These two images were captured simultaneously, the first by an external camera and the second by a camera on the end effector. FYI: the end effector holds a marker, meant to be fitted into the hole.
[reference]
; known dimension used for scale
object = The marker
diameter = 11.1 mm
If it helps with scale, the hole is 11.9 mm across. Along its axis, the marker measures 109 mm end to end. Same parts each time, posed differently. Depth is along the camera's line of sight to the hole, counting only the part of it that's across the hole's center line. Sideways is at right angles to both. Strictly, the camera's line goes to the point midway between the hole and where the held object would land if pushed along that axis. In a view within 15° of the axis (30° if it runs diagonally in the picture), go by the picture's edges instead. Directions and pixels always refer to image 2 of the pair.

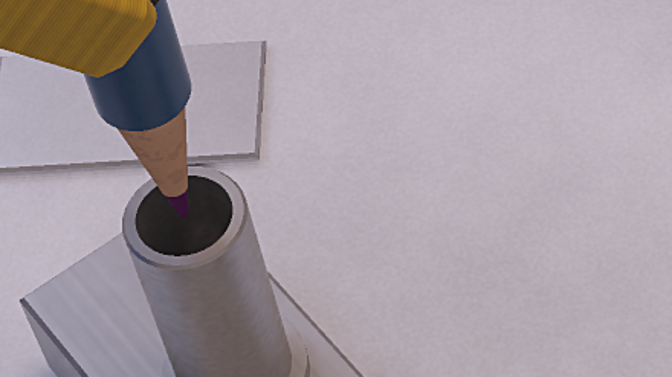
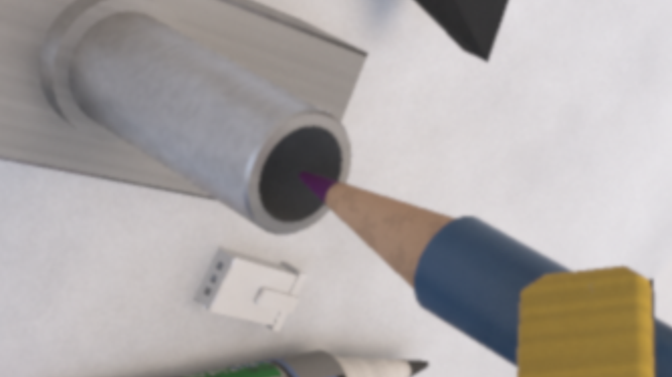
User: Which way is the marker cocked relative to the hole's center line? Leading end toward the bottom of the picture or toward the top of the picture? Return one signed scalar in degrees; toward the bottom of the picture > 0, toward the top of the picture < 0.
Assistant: 0

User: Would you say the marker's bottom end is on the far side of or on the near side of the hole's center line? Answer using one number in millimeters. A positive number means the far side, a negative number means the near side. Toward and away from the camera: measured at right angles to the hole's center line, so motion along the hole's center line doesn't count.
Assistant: 0

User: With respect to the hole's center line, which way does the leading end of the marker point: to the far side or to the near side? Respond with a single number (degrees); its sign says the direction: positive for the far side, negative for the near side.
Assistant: 0

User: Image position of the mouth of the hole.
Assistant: (301, 174)

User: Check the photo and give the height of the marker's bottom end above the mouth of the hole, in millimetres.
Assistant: 0 mm

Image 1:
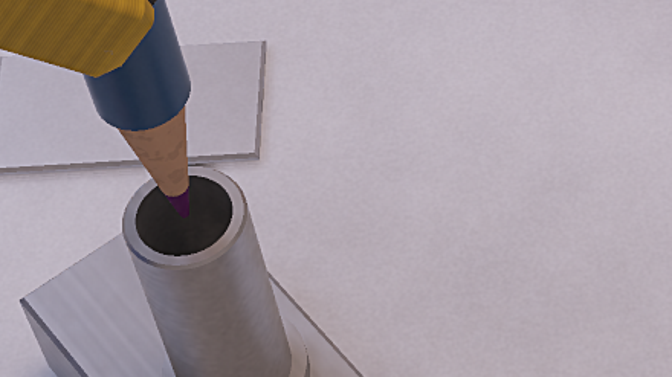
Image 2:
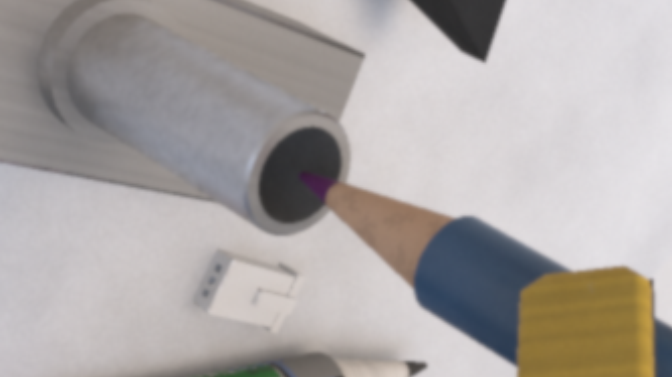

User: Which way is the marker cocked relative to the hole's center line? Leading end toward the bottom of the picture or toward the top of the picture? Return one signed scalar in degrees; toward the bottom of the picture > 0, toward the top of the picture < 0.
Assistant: 0

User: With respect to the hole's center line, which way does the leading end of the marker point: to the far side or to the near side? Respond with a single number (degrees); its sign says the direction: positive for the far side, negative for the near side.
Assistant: 0

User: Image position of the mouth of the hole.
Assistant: (301, 175)

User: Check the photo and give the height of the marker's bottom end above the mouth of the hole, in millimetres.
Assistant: 0 mm

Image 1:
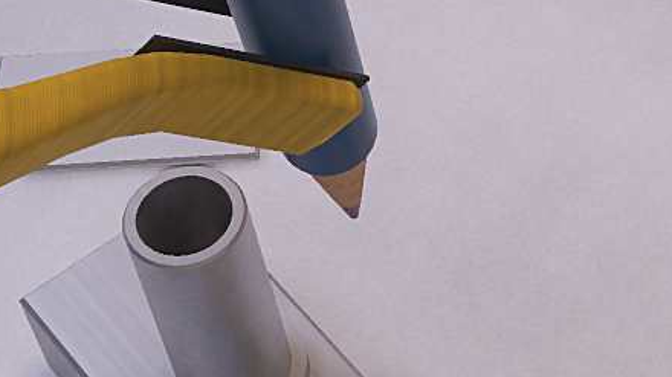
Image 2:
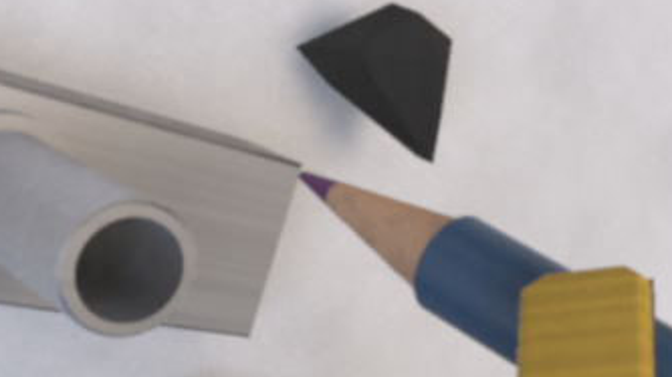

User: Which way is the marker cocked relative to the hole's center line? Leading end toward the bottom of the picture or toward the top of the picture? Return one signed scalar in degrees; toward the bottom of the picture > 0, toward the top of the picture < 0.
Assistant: -4

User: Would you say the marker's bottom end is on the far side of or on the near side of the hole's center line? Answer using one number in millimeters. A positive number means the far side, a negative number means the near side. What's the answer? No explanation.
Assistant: 11

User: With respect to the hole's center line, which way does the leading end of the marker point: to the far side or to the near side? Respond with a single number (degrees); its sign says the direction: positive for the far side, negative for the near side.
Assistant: -12

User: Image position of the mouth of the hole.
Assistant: (131, 270)

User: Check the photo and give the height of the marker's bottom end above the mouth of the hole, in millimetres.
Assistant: 2 mm

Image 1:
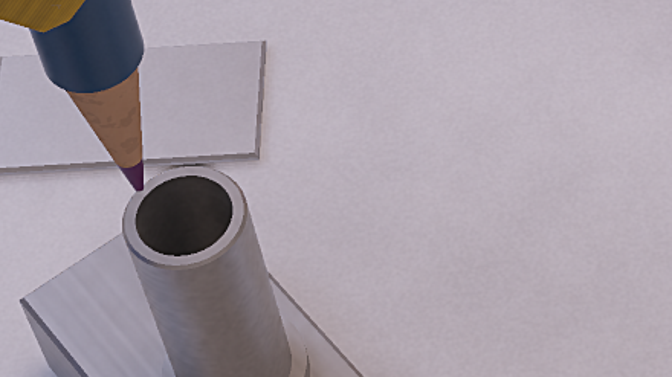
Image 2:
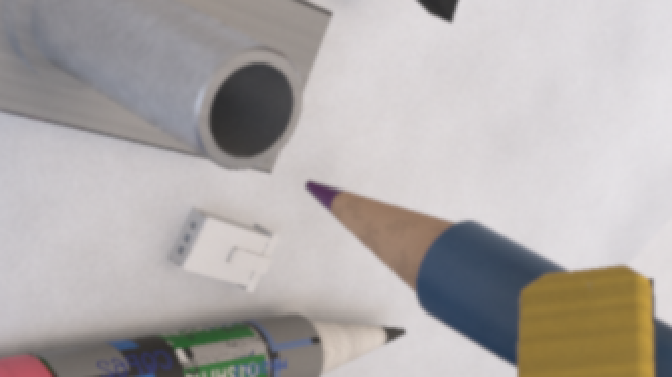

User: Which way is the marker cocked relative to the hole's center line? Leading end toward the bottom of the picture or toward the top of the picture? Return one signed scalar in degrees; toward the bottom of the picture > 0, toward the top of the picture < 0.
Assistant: 1

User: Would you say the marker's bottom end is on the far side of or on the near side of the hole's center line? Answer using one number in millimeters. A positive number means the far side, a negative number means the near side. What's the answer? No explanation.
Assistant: 2

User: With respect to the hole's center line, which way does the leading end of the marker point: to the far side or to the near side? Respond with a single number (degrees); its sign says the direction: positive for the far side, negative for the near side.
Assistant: 1

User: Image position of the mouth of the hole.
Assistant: (252, 111)

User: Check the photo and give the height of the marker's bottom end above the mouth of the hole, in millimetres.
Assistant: 11 mm

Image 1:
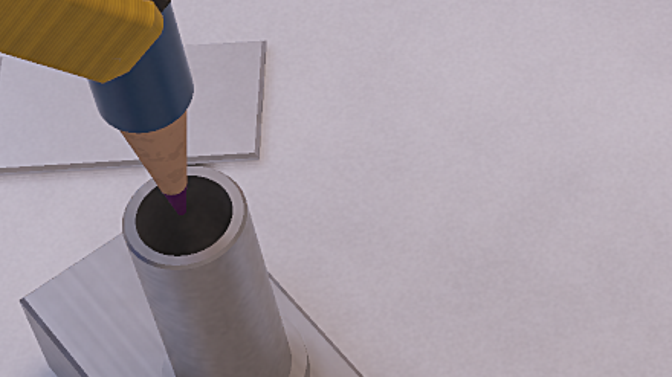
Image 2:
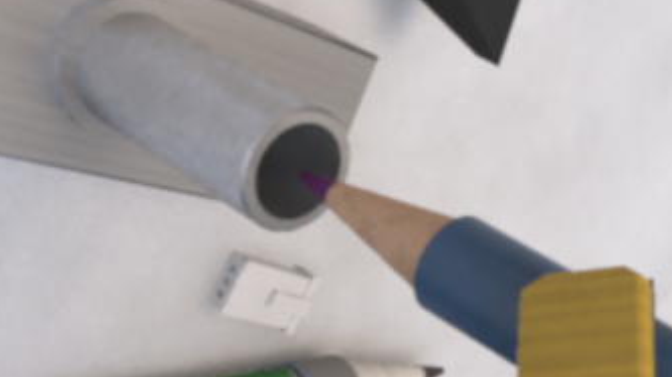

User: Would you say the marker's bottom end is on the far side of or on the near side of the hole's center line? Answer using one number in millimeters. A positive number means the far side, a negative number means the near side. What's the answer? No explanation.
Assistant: 0

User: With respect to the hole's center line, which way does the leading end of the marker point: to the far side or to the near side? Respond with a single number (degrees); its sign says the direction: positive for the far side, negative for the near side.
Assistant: -2

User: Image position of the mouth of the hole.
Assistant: (299, 172)

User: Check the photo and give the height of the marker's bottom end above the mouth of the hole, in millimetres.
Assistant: 1 mm

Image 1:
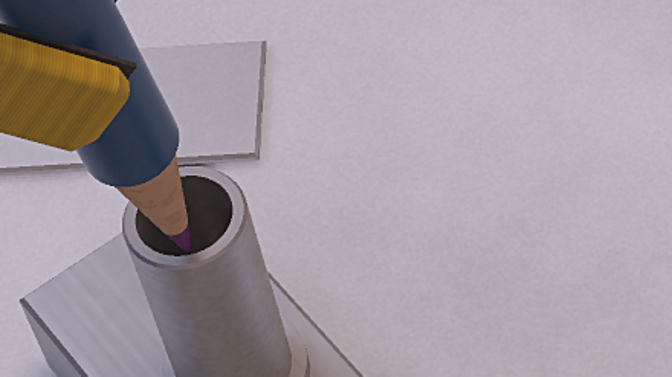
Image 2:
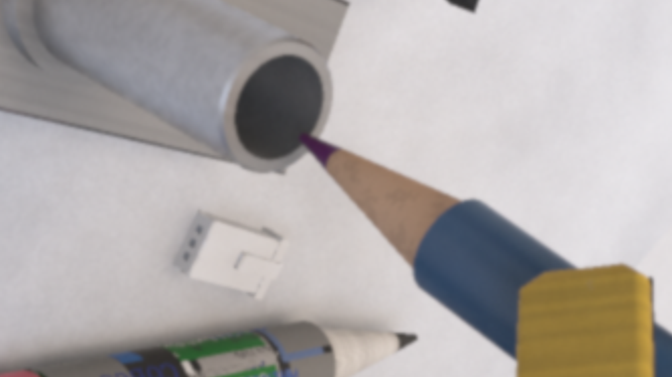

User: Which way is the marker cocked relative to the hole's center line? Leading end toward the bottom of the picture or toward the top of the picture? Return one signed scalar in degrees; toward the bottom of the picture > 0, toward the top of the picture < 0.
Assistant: -6

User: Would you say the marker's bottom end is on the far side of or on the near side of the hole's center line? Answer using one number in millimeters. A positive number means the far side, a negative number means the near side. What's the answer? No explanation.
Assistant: 5

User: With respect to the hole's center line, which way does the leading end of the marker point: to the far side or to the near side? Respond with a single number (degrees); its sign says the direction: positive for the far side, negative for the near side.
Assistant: -3

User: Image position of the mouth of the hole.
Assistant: (280, 108)

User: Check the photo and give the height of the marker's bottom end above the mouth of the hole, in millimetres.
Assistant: 0 mm
